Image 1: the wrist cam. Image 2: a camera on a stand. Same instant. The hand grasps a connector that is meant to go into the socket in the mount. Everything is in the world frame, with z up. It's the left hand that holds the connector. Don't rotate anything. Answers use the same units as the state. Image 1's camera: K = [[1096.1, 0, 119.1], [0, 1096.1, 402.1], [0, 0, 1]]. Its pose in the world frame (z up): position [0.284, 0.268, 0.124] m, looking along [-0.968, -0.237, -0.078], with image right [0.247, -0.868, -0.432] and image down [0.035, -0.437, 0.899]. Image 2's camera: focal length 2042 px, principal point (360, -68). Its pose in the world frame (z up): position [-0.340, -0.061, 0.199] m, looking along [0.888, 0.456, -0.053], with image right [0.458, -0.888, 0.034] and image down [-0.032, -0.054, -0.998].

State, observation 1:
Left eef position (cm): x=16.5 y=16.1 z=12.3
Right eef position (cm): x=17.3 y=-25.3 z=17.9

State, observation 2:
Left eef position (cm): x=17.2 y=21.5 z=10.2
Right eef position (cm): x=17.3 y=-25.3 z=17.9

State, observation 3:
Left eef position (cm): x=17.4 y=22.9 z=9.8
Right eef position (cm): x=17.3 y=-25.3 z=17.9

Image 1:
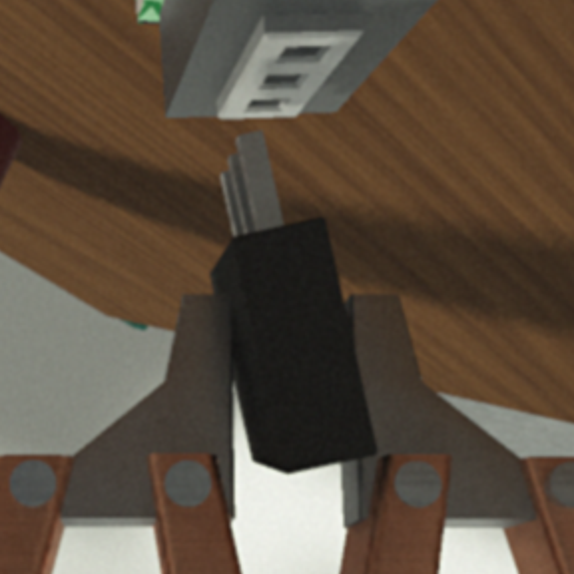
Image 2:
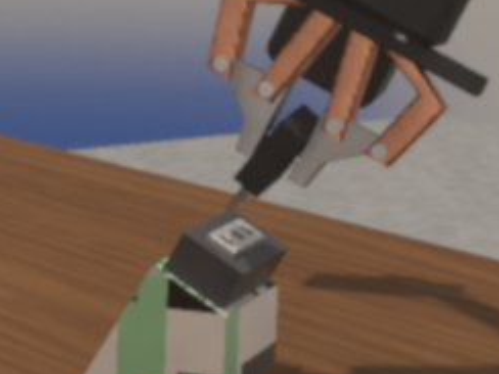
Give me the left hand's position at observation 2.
x=17.2 y=21.5 z=10.2

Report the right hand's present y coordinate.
-25.3 cm
